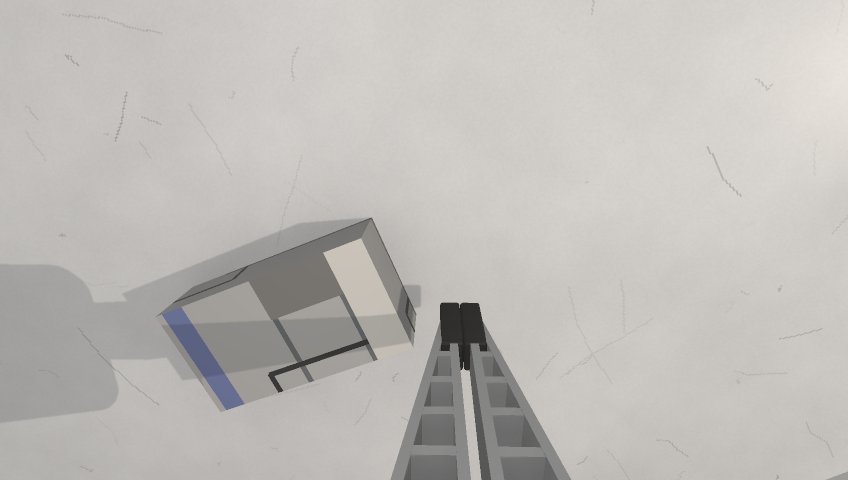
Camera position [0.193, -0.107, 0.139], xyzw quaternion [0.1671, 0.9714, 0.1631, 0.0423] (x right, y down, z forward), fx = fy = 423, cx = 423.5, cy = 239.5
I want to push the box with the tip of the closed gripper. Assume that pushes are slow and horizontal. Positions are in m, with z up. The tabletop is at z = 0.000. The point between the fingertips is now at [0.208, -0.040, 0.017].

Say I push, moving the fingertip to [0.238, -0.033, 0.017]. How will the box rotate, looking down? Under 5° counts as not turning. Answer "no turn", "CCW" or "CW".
CW

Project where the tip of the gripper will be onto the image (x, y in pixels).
[380, 357]

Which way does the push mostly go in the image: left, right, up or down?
left

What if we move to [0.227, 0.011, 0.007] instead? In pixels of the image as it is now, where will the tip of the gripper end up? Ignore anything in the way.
[453, 426]
